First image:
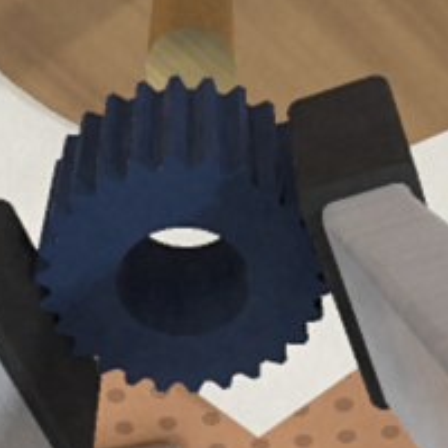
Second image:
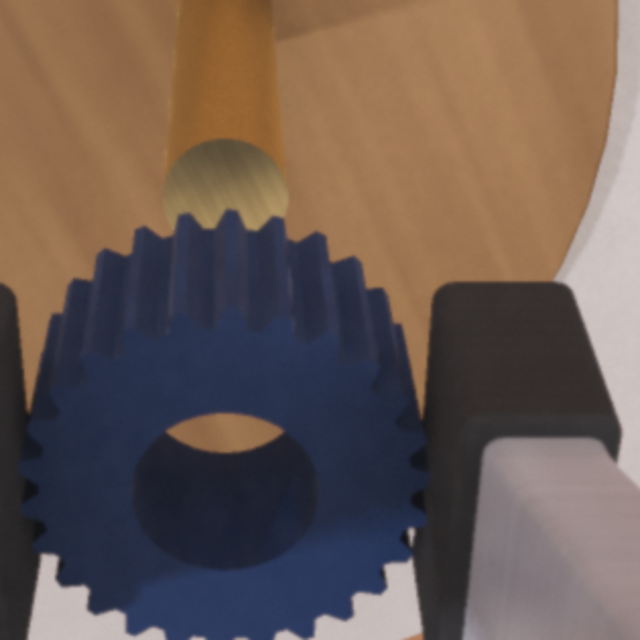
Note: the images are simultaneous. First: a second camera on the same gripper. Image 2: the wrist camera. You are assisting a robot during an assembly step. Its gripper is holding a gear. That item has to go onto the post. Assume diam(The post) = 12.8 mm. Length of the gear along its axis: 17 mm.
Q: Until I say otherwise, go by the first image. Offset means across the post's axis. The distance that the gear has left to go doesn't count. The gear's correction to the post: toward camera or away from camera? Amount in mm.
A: Away from camera, 1 mm.
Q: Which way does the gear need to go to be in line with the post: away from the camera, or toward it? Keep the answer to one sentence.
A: It needs to go away from the camera.
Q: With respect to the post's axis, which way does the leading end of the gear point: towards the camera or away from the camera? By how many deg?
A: 0.0°
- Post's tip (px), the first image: (191, 69)
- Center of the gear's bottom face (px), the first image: (185, 196)
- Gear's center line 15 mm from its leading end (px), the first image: (183, 274)
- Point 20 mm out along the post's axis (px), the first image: (189, 140)
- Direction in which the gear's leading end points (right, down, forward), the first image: [0.00, -0.61, 0.79]
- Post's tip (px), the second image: (225, 198)
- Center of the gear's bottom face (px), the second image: (225, 381)
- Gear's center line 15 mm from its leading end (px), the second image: (225, 481)
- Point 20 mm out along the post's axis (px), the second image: (225, 287)
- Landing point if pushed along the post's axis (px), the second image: (224, 209)
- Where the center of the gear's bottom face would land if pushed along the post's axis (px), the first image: (188, 62)
